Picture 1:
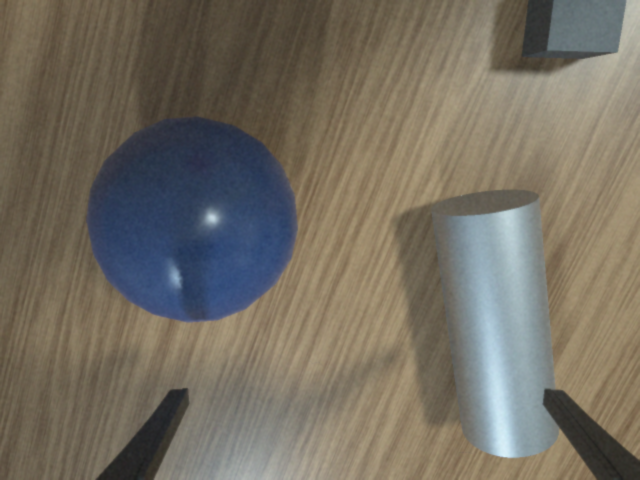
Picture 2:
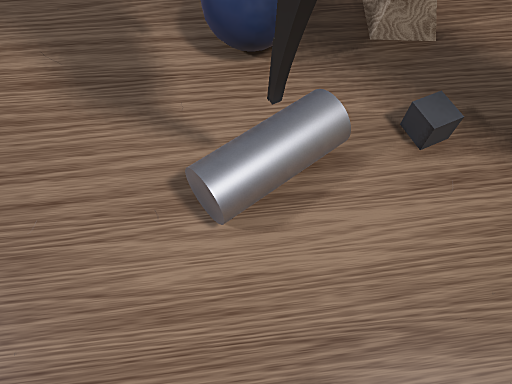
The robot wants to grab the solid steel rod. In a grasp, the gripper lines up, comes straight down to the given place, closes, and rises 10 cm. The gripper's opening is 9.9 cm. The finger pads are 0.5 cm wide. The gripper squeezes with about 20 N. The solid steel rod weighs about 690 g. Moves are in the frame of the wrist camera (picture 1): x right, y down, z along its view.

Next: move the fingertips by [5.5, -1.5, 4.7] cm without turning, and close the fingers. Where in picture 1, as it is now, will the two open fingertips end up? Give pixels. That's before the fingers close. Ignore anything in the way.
[368, 316] and [636, 316]

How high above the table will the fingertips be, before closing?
1.5 cm

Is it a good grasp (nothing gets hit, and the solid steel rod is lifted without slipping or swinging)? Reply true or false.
true
